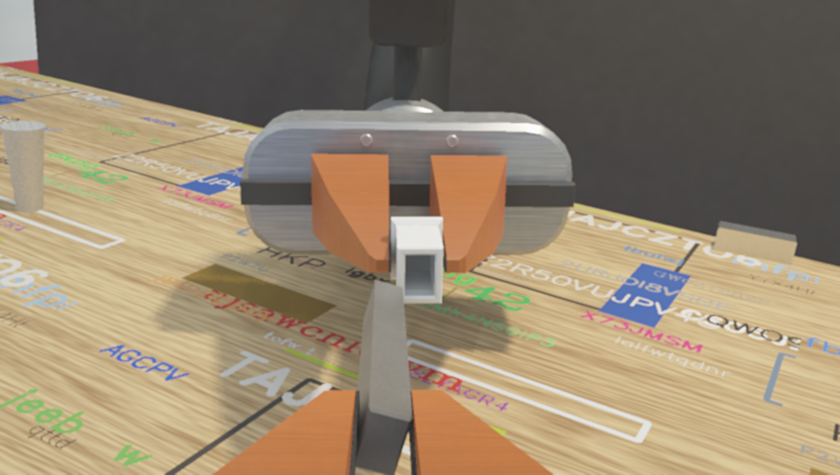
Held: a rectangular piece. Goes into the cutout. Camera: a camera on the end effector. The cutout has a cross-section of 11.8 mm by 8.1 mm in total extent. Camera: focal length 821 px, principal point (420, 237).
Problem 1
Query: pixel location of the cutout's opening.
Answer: (419, 276)
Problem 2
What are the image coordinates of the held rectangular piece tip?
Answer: (383, 302)
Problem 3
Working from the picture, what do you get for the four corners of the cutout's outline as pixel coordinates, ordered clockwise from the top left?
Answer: (405, 255), (435, 255), (434, 296), (404, 296)
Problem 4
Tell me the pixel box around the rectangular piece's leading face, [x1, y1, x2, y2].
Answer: [365, 281, 400, 323]
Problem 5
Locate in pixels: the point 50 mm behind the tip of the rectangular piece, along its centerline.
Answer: (382, 371)
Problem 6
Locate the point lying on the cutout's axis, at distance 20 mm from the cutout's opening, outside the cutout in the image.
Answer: (423, 301)
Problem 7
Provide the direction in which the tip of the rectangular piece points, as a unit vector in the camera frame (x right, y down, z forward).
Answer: [-0.04, -0.21, 0.98]
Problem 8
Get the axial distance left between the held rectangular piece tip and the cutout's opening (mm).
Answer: 2.1 mm
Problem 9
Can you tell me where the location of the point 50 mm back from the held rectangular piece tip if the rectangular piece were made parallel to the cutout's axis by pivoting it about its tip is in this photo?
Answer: (382, 384)
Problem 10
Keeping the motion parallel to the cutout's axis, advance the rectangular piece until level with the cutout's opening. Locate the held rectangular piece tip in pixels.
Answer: (383, 300)
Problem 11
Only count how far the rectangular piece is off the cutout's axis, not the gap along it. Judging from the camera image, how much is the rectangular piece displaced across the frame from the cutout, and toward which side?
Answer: 10.3 mm toward the left
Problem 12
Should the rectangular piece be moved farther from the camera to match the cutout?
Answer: No
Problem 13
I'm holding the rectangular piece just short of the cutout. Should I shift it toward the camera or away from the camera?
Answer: I should shift it toward the camera.
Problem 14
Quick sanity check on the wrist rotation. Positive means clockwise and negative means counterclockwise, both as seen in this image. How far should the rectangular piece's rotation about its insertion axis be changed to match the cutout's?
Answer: -16°
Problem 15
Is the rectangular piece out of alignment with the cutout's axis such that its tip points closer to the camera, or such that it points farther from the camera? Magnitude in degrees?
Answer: Farther, 3°
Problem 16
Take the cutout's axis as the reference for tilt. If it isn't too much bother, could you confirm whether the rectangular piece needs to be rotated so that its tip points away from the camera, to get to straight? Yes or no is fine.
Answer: No
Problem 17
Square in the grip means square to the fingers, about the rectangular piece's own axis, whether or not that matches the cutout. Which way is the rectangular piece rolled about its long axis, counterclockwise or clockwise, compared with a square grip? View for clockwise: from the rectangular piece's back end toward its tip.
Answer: Clockwise
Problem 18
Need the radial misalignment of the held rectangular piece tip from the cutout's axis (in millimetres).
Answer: 12.1 mm
